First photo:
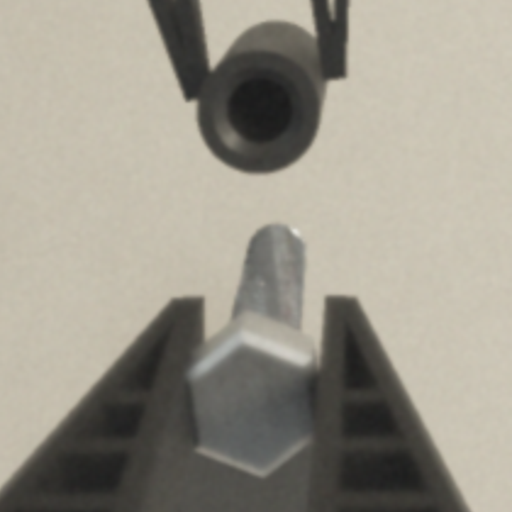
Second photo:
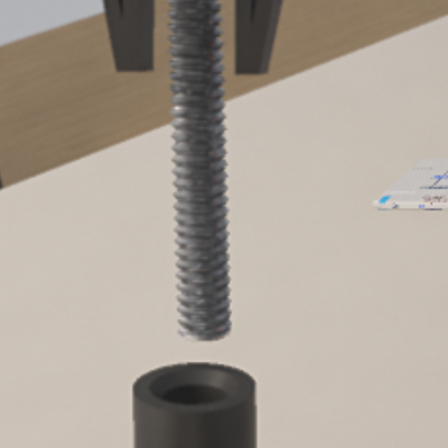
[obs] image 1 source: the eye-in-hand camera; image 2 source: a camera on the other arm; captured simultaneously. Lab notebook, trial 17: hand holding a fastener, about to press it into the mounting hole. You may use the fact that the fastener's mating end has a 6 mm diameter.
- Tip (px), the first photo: (277, 251)
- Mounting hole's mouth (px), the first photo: (258, 112)
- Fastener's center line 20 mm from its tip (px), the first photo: (267, 310)
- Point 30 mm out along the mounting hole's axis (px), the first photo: (232, 170)
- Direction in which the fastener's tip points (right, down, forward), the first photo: [-0.01, -0.03, 1.00]
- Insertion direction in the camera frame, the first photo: [0.01, -0.01, 1.00]
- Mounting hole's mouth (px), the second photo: (194, 386)
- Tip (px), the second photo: (204, 333)
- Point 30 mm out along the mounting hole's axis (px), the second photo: (188, 85)
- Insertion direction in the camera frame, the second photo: [0.00, 0.97, 0.25]
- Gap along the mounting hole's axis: 0.2 mm
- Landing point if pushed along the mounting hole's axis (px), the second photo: (204, 335)
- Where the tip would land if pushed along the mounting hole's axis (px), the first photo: (277, 251)
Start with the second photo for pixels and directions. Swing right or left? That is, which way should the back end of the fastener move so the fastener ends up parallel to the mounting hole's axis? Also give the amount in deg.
0.8 deg right
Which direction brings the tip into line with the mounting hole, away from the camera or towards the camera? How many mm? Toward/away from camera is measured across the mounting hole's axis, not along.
13.7 mm towards
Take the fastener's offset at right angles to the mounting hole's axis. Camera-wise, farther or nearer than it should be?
Farther
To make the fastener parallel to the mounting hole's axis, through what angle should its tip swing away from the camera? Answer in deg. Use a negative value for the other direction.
1.1
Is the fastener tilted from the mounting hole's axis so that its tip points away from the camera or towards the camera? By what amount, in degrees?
1.1 deg towards
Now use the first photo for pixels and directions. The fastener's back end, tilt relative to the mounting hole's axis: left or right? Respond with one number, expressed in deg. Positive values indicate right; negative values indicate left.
1.0
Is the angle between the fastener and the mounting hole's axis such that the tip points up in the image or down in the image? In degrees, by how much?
0.9 deg up
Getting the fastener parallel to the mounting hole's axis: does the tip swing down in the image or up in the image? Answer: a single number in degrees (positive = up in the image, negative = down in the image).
-0.9
